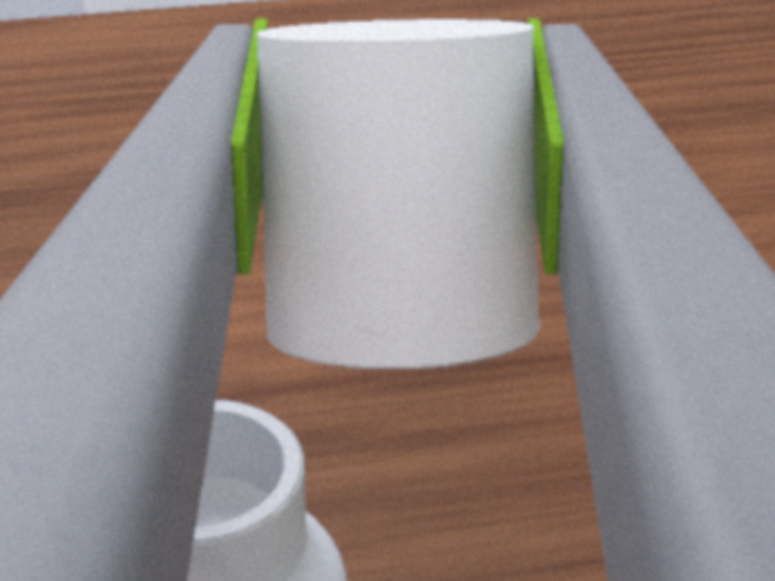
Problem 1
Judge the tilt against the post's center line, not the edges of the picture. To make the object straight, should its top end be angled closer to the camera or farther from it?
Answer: It should be angled closer to the camera.
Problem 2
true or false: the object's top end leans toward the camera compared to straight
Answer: false
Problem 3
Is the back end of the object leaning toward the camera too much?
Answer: No
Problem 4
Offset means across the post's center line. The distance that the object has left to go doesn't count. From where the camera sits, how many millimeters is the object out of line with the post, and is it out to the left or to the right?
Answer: 20.9 mm, to the right
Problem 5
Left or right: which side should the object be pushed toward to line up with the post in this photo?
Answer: left
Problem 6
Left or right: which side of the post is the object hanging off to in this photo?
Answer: right
